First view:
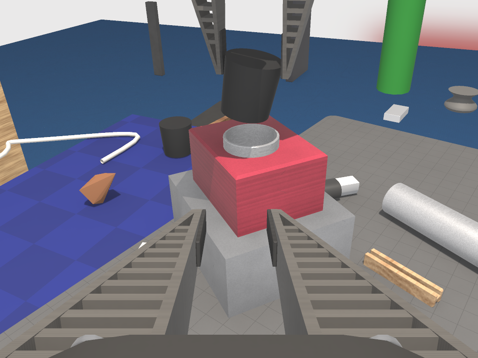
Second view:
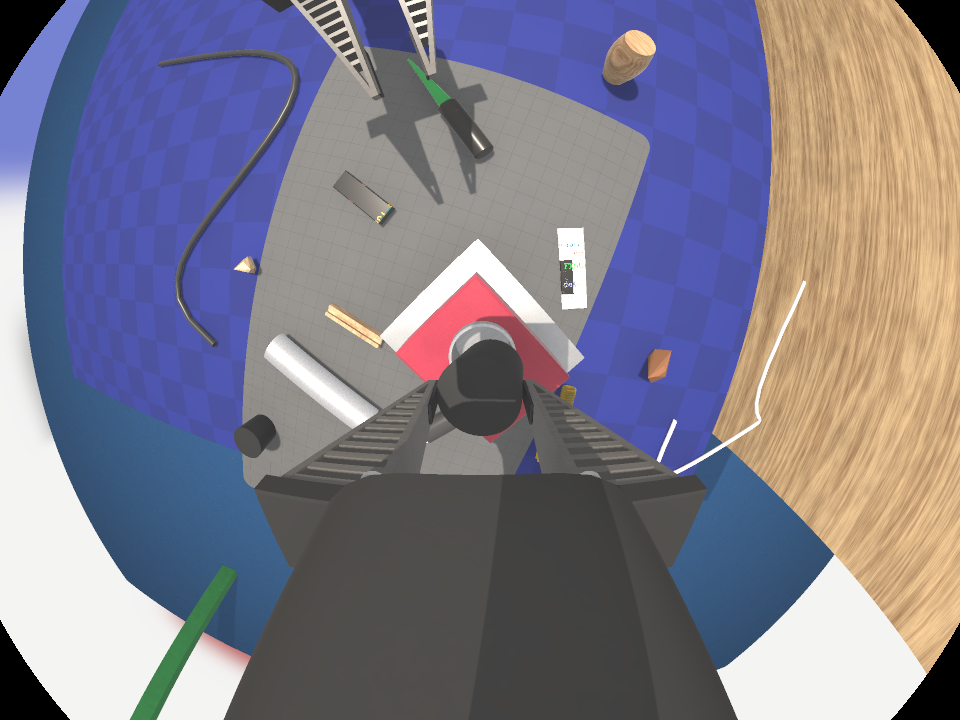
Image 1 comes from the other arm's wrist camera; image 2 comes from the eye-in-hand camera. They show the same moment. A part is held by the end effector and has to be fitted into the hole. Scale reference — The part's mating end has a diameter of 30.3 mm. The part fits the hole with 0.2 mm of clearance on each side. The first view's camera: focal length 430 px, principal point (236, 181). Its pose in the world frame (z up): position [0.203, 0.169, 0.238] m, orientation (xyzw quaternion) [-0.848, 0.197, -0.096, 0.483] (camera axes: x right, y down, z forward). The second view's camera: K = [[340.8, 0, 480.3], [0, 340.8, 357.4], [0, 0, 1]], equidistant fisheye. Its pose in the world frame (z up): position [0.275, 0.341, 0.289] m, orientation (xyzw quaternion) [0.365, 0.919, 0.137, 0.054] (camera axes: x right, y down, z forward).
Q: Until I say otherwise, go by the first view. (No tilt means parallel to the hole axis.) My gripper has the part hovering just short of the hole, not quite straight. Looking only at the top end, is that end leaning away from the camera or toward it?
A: Toward the camera.
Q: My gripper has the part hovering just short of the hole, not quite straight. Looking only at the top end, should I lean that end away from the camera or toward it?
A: Away from the camera.
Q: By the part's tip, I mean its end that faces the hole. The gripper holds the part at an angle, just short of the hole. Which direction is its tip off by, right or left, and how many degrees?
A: Left, 10 degrees
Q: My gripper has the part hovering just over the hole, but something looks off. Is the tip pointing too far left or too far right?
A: Too far left.
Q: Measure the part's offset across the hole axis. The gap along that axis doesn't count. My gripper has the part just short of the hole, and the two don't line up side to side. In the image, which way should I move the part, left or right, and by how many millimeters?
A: Right, 3 mm
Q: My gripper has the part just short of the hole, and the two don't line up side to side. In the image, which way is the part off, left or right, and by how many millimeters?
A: Left, 3 mm
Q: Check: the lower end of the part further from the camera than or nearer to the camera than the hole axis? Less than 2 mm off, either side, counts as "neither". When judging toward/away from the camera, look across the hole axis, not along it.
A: Further
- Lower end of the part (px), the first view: (244, 111)
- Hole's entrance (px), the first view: (251, 134)
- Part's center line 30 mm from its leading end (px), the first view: (253, 61)
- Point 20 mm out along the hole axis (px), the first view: (250, 102)
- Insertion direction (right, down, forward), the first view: [0.03, 0.86, 0.51]
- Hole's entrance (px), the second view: (482, 357)
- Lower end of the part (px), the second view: (492, 369)
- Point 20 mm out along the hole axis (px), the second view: (482, 370)
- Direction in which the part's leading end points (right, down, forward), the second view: [0.19, -0.29, 0.94]
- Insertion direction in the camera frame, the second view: [0.00, -0.29, 0.96]
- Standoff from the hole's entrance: 13 mm
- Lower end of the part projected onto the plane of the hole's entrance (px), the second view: (491, 361)
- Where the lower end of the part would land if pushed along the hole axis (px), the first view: (245, 132)
